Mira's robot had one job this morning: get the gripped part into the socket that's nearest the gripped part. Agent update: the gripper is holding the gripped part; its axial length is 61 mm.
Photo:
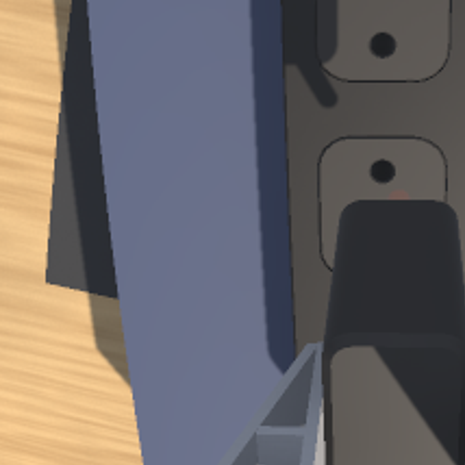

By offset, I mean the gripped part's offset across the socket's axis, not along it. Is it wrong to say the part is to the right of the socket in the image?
No

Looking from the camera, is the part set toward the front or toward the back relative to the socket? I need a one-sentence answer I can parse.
It is set toward the front.
